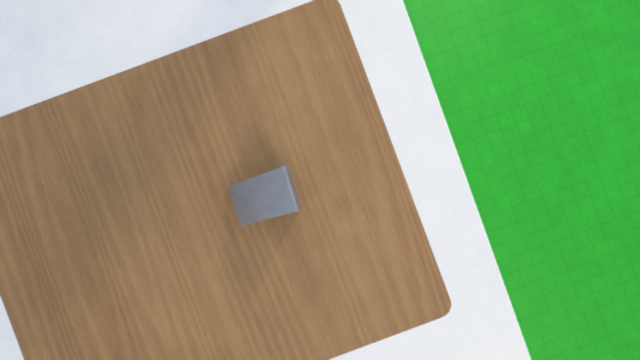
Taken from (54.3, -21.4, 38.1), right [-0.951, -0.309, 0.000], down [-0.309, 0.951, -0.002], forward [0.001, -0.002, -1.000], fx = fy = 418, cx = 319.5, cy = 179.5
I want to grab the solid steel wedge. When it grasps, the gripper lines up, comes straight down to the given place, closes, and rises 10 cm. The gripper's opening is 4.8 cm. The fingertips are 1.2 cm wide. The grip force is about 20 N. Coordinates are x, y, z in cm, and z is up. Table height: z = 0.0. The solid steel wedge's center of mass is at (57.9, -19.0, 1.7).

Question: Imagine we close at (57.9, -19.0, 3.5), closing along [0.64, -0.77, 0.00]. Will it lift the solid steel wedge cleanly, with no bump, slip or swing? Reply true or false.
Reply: true
